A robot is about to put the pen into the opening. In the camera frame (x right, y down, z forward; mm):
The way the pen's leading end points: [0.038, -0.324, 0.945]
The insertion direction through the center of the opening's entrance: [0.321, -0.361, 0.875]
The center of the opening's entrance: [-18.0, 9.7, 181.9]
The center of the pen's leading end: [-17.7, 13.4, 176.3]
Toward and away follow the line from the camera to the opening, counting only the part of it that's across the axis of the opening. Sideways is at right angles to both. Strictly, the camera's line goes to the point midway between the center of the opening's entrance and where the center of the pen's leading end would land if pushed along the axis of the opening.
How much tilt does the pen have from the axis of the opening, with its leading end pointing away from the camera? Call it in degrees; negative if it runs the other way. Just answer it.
13.6

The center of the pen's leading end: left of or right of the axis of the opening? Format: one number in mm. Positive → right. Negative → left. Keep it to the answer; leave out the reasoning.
2.7

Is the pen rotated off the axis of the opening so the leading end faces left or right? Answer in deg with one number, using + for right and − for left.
-10.1
